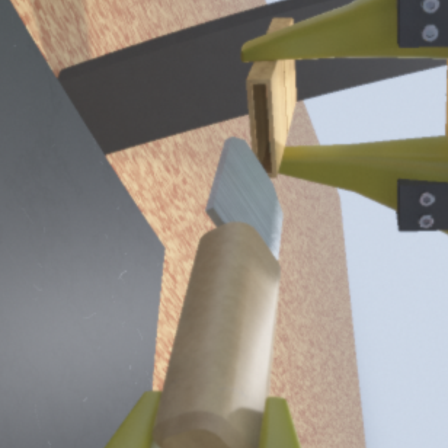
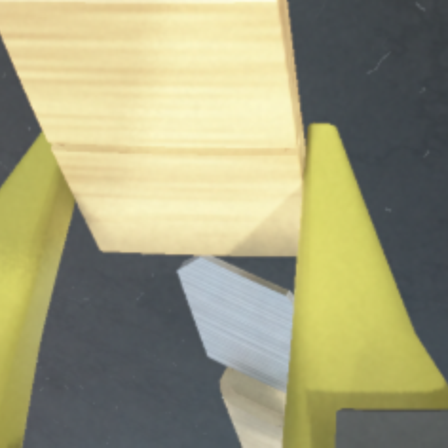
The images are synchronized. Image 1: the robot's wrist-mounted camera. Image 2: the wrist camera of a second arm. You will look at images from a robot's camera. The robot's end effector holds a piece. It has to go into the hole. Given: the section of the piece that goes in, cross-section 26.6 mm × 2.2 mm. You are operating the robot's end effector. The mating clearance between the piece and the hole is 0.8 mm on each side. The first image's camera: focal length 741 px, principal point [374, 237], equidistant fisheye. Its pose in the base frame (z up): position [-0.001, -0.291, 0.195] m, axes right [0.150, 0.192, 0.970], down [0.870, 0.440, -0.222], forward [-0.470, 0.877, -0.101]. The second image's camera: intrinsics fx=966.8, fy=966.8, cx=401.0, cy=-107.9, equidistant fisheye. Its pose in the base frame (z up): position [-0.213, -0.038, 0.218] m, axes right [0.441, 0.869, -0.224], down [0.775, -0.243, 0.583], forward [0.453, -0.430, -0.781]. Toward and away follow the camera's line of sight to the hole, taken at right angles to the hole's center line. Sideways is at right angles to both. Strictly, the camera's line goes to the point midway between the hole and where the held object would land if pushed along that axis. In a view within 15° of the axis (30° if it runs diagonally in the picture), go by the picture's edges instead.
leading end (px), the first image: [257, 163]
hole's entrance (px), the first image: [262, 130]
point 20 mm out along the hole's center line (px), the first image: [250, 165]
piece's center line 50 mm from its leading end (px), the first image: [236, 277]
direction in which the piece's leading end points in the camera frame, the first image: [-0.04, -0.57, 0.82]
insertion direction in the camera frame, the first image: [0.01, -0.58, 0.82]
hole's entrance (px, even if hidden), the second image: [206, 234]
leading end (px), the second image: [243, 273]
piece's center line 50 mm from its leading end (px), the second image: [275, 398]
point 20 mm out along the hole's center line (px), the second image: [226, 294]
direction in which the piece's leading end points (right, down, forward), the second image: [0.00, -0.80, -0.60]
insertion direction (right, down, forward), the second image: [0.00, -0.76, -0.65]
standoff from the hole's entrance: 12 mm
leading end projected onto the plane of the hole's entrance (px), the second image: [233, 237]
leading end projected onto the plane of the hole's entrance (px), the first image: [263, 142]

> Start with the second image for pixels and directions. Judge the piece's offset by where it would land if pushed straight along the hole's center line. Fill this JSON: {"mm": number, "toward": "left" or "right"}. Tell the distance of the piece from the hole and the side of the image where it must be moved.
{"mm": 4, "toward": "left"}

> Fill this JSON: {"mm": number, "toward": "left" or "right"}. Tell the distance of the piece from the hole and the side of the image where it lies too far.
{"mm": 4, "toward": "right"}

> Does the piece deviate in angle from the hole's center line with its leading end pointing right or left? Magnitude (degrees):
right, 1 deg

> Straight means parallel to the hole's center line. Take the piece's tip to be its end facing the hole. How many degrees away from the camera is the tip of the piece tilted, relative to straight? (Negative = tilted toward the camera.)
3°

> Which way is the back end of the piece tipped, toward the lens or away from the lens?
Toward the lens

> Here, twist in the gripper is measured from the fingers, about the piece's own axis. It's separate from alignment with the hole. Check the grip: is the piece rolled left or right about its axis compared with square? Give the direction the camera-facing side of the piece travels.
left

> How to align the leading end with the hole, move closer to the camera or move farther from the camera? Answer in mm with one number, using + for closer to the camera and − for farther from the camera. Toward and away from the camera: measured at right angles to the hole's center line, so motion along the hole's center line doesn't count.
-2

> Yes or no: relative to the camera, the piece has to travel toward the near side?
No

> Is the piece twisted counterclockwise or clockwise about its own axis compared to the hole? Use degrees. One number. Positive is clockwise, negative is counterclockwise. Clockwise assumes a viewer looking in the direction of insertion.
-26

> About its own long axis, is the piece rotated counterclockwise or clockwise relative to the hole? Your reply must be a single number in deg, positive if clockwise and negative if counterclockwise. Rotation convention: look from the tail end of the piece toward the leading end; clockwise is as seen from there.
-26
